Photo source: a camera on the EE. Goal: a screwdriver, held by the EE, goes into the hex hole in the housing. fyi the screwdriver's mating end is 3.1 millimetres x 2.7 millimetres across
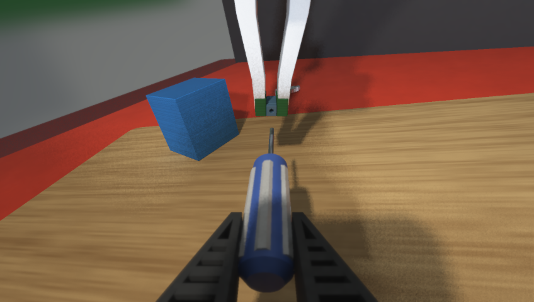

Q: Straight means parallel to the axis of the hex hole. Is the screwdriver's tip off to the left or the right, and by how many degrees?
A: The right, 2.2°

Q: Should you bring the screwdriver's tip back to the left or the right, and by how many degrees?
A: The left, 2.2°

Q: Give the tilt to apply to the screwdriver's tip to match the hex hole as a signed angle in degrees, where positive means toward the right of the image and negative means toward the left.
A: -2.2°
